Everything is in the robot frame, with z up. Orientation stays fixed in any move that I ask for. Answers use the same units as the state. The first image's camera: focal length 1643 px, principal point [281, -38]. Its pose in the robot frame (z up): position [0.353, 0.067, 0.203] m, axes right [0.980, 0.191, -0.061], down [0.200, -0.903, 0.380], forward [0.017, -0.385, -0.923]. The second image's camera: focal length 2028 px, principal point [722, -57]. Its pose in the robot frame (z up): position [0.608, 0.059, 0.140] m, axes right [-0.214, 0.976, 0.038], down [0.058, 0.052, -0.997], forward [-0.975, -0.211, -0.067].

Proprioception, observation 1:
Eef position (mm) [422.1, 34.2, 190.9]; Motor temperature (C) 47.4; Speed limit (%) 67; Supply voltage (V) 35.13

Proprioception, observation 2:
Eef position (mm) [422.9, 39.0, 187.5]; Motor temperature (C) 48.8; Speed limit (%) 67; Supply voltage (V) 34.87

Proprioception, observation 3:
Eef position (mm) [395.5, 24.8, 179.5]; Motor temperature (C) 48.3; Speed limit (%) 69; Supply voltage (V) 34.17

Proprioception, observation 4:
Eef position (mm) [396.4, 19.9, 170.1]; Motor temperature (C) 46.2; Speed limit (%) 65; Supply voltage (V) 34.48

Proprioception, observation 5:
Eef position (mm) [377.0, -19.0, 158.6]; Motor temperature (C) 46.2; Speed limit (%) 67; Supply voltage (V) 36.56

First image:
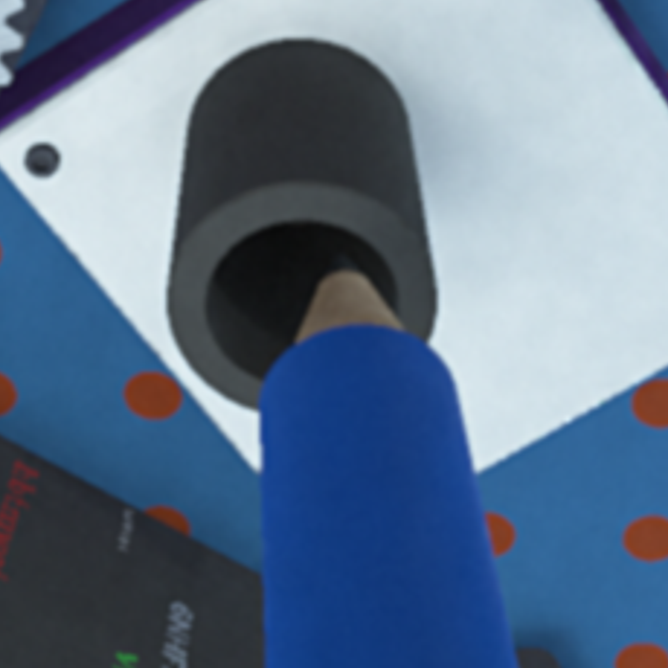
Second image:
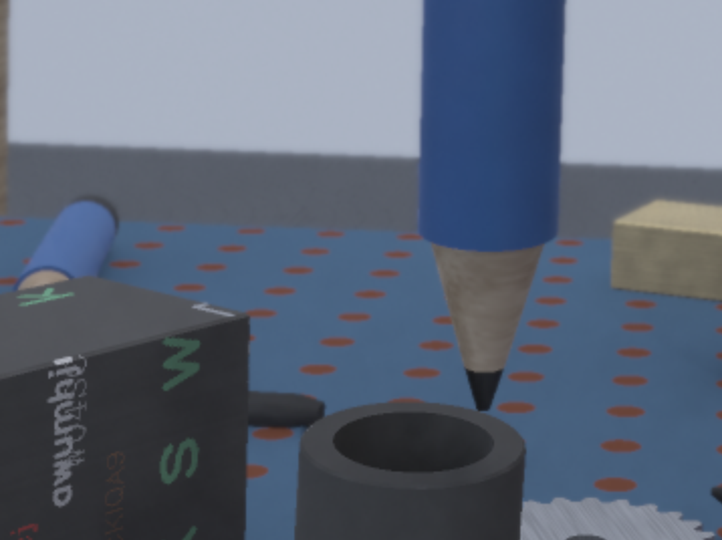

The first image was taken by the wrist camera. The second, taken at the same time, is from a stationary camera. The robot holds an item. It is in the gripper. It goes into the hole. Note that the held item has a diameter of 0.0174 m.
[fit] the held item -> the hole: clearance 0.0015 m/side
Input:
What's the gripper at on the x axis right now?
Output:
377.0 mm
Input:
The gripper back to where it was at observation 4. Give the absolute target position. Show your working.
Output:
Now at [377.0, -19.0, 158.6]
Move by [19.4, 38.9, 11.5]
x: 377.0 + 19.4 = 396.4
y: -19.0 + 38.9 = 19.9
z: 158.6 + 11.5 = 170.1
Final answer: [396.4, 19.9, 170.1]
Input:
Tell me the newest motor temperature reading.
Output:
46.2 C
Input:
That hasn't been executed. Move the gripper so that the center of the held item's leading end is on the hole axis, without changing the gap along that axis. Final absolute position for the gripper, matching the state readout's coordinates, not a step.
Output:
[375.1, -28.6, 159.2]
